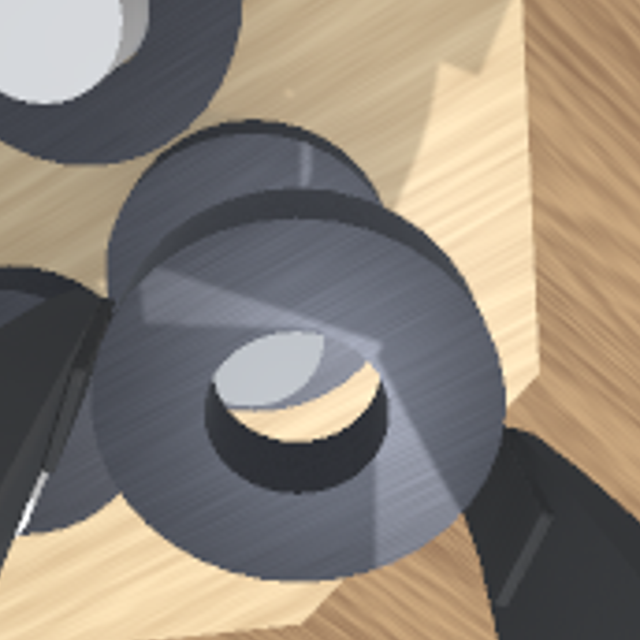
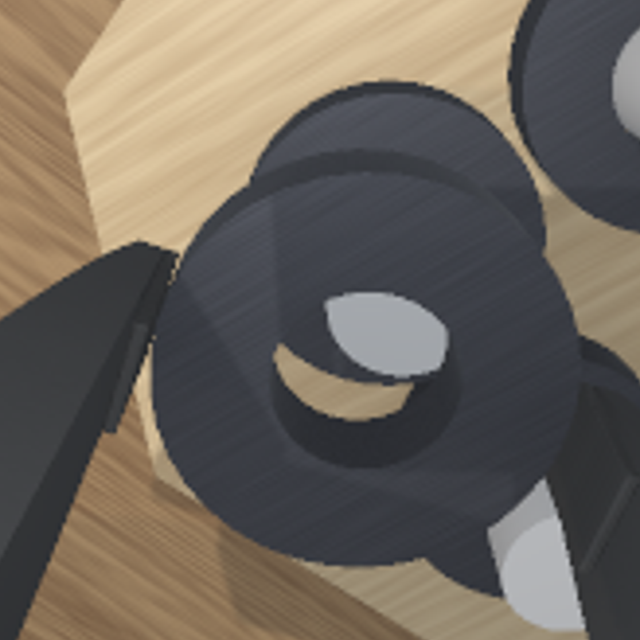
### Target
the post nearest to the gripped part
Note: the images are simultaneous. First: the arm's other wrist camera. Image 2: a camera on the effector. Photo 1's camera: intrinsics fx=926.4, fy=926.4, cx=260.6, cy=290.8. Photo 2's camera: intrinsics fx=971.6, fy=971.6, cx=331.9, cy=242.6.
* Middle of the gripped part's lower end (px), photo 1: (296, 368)
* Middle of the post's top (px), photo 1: (248, 339)
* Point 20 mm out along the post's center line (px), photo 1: (245, 393)
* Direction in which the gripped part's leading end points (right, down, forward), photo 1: [0.04, -0.38, 0.92]
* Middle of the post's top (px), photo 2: (404, 305)
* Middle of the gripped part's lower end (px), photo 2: (359, 340)
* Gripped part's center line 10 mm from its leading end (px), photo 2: (364, 368)
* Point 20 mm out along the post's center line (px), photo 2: (416, 359)
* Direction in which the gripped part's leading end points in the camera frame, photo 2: [-0.04, -0.30, 0.95]
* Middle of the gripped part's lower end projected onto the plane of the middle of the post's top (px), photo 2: (356, 308)
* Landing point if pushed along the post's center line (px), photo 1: (294, 337)
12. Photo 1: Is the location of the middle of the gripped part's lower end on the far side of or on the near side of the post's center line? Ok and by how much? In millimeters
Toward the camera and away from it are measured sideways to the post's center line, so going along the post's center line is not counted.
0.6 mm to the near side
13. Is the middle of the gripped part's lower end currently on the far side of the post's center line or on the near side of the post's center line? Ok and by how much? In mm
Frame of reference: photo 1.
0.6 mm to the near side
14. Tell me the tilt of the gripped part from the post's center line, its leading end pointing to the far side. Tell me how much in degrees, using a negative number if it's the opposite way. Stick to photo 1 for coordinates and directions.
-1
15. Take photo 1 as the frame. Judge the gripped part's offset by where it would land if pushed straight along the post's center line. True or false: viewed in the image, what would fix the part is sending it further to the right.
False
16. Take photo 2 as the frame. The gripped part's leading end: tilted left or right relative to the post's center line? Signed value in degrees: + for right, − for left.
-1
